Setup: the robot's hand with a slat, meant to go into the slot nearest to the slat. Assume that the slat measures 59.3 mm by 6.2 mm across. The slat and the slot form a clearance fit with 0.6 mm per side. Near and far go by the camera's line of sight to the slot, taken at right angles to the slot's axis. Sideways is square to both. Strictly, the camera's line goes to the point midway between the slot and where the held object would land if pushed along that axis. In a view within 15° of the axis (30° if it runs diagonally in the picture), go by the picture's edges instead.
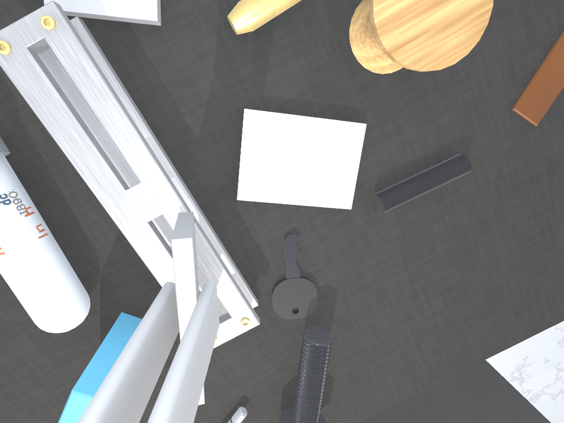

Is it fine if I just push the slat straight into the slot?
No. Swing the slat's back end 6° left and 7° farther from the camera, pivoting on its leading end. Roll it 27° counterclockwise, as seen from its back end. Then push it straight in.
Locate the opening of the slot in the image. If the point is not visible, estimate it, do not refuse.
(192, 273)
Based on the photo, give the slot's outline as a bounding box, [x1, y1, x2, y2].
[147, 214, 231, 324]
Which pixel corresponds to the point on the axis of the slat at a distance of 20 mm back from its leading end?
(190, 295)
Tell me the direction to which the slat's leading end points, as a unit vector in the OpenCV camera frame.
[-0.25, -0.19, 0.95]
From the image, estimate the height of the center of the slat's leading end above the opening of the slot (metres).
0.0028
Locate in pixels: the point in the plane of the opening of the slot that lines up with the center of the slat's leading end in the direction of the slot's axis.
(192, 273)
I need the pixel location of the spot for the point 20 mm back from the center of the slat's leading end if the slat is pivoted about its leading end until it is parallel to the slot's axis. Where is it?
(183, 299)
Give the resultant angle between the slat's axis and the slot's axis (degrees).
9
